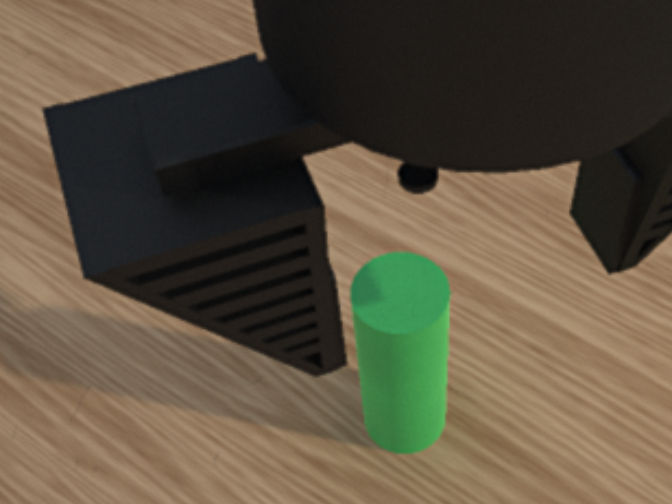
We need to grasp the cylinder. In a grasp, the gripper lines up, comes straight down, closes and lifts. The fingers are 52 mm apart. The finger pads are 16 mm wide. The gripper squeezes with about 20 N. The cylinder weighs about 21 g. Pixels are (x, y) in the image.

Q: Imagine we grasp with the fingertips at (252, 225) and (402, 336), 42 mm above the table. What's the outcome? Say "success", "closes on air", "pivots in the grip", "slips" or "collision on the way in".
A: collision on the way in
